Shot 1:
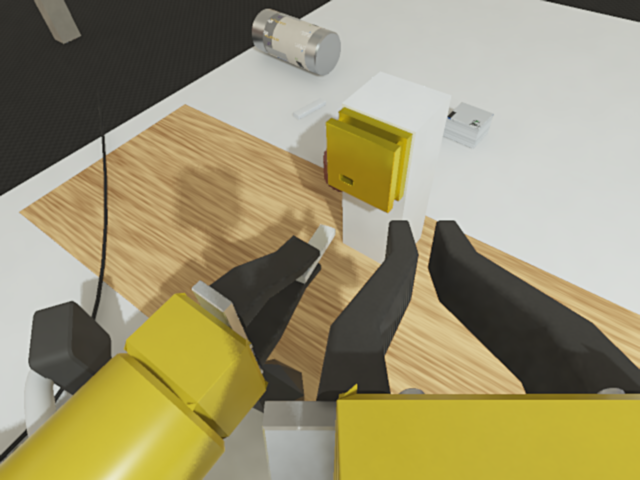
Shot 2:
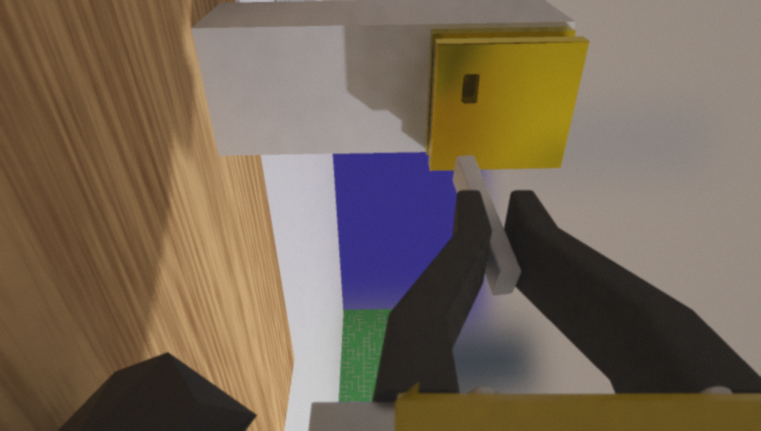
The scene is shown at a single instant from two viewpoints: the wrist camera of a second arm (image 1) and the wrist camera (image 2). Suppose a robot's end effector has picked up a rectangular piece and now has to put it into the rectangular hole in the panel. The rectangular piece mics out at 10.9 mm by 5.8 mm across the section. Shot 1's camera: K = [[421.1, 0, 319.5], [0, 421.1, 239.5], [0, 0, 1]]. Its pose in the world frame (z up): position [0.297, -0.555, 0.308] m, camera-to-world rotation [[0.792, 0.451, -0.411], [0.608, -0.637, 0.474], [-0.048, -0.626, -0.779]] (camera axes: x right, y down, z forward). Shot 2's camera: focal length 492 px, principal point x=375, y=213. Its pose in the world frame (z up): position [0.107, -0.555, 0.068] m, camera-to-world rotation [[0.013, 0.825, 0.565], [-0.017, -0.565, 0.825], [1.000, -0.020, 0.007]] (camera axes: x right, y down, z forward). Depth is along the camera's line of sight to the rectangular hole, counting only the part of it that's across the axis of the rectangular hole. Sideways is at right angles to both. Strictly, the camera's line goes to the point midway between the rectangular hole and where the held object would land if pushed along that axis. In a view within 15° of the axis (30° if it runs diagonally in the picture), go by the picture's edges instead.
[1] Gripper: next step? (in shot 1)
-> Swing the rectangular piece's rear end 8° to the left and 12° further from the camera, pivoting on its tip. Move the rectangular piece 14.5 mm to the left and 0.8 mm nearer to the camera. Then push it straight in.

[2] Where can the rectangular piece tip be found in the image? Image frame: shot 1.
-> x=327, y=229

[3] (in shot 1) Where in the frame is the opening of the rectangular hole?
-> x=346, y=179

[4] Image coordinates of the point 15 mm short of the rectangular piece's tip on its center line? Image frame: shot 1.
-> x=318, y=244

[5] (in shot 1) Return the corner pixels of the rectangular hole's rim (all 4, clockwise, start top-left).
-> x=339, y=173, x=353, y=179, x=353, y=186, x=339, y=180

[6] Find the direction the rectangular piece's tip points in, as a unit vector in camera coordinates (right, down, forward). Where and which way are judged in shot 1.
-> [0.42, -0.65, 0.64]

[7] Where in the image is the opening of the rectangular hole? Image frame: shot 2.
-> x=470, y=89

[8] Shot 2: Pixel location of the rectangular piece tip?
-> x=463, y=168

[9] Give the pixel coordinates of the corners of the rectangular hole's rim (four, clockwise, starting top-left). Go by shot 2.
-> x=463, y=74, x=480, y=73, x=477, y=103, x=461, y=103

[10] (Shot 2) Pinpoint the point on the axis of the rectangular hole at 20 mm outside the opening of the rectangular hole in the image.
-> x=481, y=110

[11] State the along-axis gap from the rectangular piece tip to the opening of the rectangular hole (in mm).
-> 38.3 mm

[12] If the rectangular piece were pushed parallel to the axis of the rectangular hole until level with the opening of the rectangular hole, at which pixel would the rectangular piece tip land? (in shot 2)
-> x=446, y=120

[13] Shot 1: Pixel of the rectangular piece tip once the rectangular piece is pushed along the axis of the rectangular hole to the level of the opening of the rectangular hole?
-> x=360, y=195
